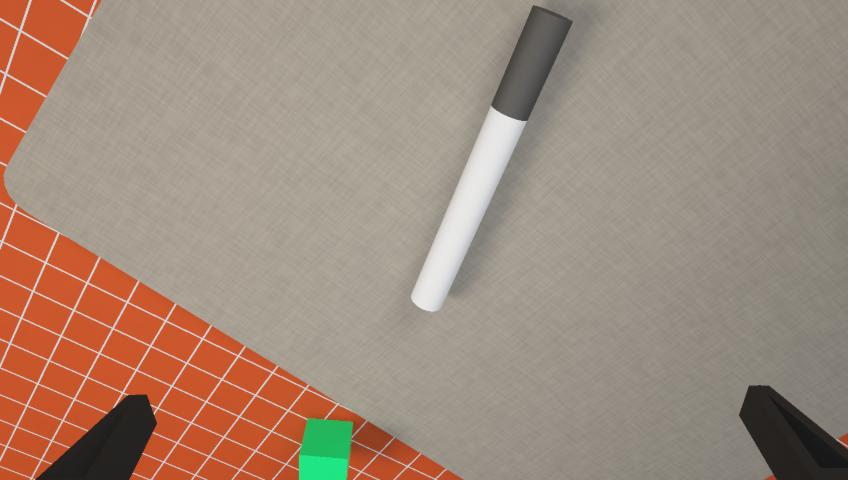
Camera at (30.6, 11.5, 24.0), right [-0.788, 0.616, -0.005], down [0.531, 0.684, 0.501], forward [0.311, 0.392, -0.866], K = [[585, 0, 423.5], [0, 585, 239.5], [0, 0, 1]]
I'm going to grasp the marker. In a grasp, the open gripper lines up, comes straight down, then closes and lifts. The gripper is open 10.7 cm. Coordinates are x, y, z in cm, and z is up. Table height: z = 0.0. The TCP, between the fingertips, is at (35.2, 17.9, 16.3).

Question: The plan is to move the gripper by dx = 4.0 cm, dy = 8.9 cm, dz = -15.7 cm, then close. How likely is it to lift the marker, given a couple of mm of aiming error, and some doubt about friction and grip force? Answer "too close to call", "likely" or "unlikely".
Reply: unlikely
